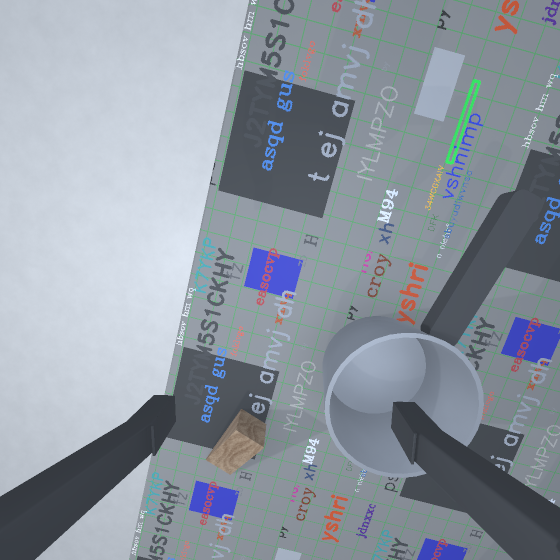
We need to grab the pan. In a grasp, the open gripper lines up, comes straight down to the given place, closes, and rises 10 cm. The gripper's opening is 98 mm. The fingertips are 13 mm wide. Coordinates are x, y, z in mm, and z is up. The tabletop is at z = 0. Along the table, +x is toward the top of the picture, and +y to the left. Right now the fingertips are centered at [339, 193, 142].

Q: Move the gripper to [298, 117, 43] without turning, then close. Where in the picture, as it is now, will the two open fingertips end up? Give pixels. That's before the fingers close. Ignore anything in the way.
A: [316, 382] and [436, 385]

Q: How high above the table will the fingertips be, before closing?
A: 43 mm

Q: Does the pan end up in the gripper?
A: Yes.

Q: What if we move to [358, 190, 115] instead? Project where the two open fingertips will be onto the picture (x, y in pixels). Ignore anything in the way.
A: [199, 346] and [381, 350]

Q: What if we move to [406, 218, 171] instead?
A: [50, 268] and [360, 274]

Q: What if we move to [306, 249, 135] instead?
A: [74, 458] and [268, 465]

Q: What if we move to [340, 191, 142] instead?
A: [181, 407] and [397, 413]

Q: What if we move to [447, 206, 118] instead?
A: [157, 174] and [360, 176]

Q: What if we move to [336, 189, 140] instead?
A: [186, 411] and [398, 417]

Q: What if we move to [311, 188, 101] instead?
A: [212, 410] and [372, 414]

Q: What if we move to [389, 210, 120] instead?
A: [155, 292] and [348, 296]
